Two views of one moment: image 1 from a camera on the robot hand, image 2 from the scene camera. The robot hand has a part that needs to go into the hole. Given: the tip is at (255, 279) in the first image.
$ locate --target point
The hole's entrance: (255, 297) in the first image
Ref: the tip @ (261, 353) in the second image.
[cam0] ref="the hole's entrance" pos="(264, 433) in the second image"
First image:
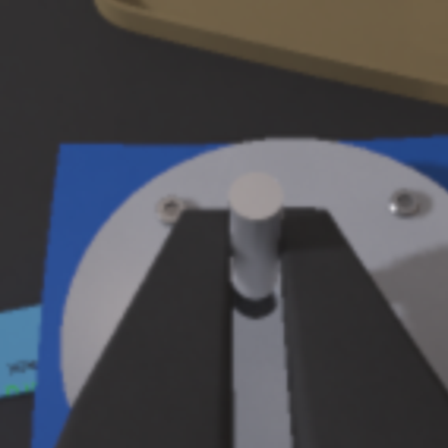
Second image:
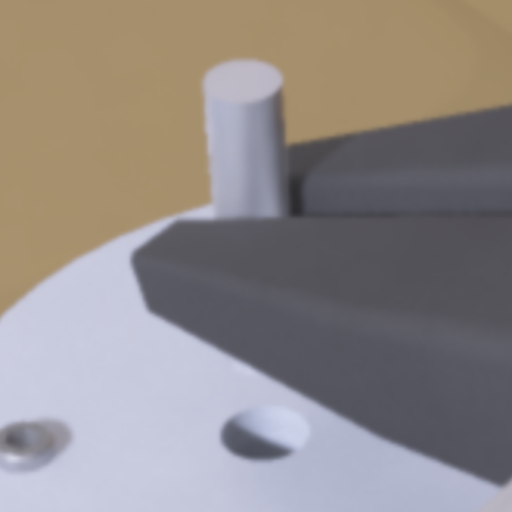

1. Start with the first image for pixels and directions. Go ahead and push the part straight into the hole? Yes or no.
Yes. It's lined up and straight, so guide it straight in.
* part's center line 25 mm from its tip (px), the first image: (255, 211)
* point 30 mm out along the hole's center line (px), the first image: (256, 224)
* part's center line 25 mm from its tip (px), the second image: (245, 126)
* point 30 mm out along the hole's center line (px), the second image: (247, 166)
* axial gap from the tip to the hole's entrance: 9 mm
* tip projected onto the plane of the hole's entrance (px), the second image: (267, 434)
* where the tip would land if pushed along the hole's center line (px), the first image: (255, 298)
